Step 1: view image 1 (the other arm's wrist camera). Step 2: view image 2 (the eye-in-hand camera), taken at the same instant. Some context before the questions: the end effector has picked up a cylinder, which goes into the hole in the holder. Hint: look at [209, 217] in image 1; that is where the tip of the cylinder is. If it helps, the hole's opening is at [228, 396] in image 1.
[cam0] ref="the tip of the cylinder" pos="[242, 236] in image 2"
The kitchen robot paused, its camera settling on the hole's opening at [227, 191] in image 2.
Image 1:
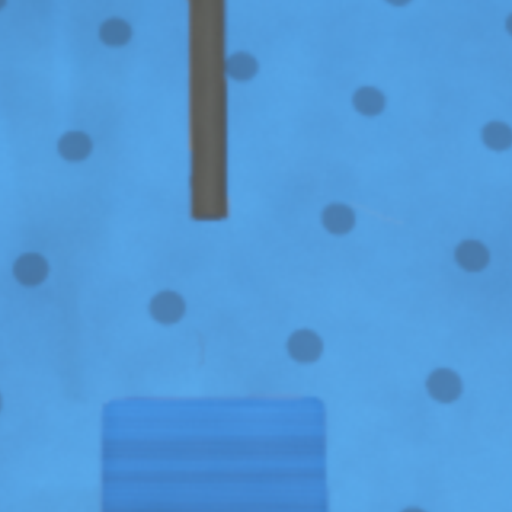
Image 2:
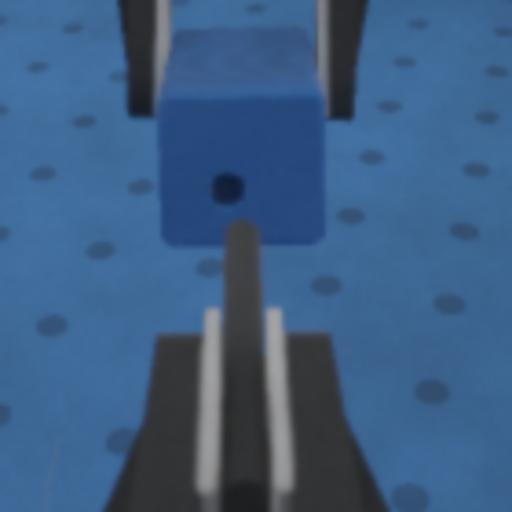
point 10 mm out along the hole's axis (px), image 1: [227, 318]
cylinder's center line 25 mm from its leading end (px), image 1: [206, 26]
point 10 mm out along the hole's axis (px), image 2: [226, 215]
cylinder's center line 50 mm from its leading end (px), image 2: [244, 443]
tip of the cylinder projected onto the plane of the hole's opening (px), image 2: [241, 178]
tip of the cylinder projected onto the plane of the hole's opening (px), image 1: [211, 397]

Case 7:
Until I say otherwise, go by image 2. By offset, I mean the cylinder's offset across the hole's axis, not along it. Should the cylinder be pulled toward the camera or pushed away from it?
pushed

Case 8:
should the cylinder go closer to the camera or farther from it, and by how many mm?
farther from the camera, 2.1 mm

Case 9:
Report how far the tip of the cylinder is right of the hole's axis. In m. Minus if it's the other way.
0.0022

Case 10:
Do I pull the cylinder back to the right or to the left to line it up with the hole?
left
